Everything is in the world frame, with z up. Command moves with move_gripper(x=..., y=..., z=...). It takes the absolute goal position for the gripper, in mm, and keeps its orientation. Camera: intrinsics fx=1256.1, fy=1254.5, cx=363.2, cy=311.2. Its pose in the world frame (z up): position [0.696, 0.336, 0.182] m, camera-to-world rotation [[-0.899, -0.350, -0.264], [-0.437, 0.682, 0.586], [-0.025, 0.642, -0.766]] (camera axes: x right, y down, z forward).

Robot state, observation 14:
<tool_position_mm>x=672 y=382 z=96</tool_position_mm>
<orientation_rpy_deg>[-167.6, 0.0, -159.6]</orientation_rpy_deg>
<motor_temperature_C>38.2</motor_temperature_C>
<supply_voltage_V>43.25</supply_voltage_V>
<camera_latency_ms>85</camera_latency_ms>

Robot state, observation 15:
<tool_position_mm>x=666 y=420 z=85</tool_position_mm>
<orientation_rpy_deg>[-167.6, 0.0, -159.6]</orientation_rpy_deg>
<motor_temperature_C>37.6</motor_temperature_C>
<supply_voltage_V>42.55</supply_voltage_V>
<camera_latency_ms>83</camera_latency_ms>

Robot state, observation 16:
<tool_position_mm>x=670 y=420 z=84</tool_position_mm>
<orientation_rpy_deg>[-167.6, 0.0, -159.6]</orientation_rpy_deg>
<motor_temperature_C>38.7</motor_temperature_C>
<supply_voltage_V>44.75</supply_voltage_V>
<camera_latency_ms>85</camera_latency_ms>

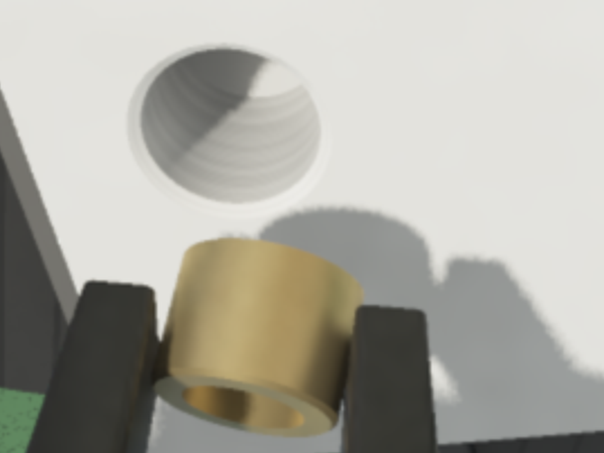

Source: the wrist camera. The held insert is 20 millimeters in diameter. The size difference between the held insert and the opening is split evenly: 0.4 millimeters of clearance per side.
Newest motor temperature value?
38.7 C

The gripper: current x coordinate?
670 mm
